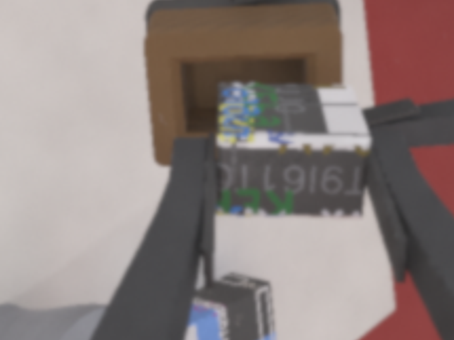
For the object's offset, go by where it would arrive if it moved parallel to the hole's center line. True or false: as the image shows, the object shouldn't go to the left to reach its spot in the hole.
False

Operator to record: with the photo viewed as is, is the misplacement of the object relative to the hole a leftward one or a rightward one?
Rightward

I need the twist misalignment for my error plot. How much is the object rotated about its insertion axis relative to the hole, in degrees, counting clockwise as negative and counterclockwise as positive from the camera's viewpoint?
-3.9°

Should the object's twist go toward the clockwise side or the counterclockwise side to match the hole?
counterclockwise

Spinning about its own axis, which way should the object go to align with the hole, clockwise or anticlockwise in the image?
It should go anticlockwise.

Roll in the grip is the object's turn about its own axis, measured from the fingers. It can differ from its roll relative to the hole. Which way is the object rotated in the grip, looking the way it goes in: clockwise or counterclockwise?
clockwise

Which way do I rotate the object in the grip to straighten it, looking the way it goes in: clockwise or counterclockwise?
counterclockwise

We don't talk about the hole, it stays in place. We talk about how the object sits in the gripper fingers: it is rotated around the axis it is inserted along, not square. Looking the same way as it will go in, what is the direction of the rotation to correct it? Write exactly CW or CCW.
CCW
